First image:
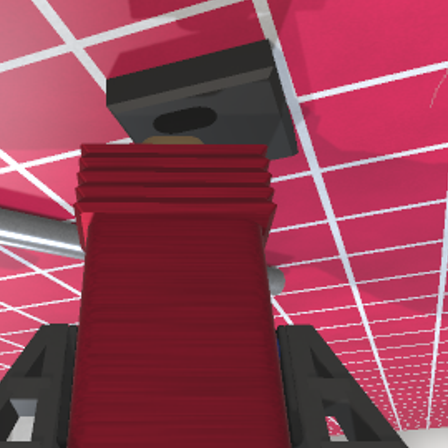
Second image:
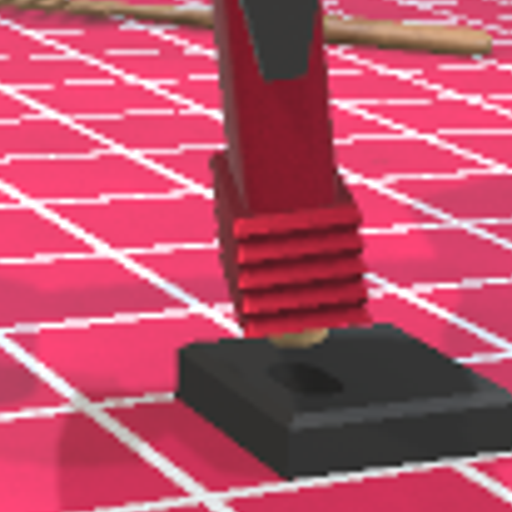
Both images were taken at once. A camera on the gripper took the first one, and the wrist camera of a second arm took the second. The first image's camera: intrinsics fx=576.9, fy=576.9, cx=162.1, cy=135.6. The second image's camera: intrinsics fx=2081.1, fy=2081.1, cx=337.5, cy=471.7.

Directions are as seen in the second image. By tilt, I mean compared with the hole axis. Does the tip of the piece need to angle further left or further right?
Further left

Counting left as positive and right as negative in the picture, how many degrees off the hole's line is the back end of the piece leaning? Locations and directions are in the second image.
8°

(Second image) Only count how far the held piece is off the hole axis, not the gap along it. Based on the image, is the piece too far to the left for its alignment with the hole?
Yes

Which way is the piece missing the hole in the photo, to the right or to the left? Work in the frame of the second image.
It's missing it to the left.

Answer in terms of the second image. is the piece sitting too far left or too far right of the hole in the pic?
too far left

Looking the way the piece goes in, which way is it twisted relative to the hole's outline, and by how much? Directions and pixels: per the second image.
Clockwise, 20°

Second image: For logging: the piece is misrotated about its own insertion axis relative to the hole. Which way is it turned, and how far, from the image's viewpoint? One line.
clockwise 20 degrees

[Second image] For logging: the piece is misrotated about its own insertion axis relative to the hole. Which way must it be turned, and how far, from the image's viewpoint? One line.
counterclockwise 20 degrees

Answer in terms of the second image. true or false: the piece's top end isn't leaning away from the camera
true

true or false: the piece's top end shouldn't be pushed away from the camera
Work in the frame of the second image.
false

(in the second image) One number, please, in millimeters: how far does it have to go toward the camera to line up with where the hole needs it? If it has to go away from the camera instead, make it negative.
-3.4 mm

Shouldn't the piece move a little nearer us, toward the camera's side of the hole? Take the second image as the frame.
No
